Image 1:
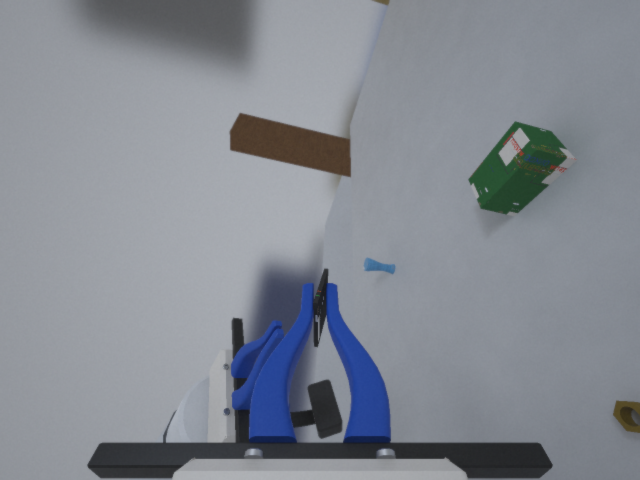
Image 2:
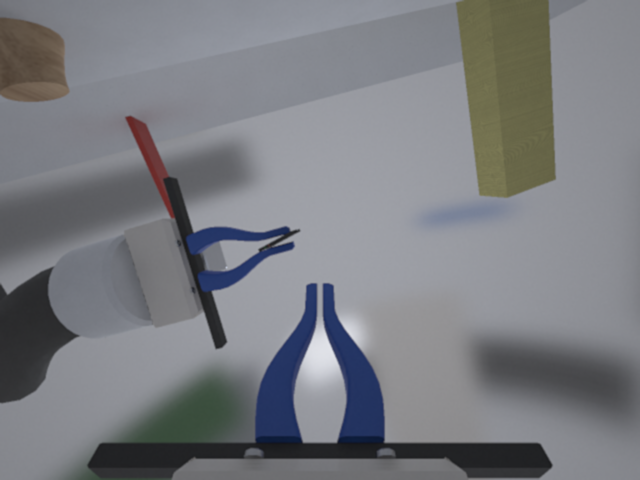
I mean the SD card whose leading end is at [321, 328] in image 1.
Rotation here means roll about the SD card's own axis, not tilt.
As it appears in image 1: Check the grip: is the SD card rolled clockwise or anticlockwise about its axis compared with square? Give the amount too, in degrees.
clockwise, 13°
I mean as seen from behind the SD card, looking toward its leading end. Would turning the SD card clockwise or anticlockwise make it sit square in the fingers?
anticlockwise
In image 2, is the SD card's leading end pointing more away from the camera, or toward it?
toward
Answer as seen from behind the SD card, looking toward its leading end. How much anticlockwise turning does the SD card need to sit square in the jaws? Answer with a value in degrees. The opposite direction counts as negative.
13
